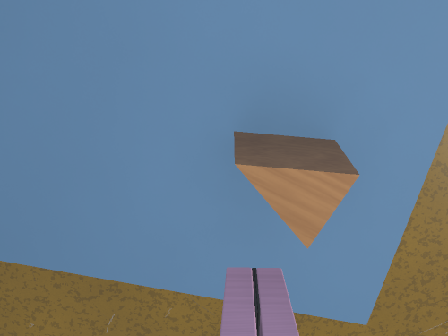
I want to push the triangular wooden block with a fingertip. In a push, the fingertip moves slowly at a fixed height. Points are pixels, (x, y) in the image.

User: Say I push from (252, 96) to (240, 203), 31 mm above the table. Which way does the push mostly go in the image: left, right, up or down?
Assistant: down

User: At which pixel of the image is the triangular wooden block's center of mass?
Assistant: (293, 176)

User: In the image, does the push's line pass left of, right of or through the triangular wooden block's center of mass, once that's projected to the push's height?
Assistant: Left of it

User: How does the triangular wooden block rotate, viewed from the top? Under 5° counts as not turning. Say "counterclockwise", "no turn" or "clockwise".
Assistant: counterclockwise
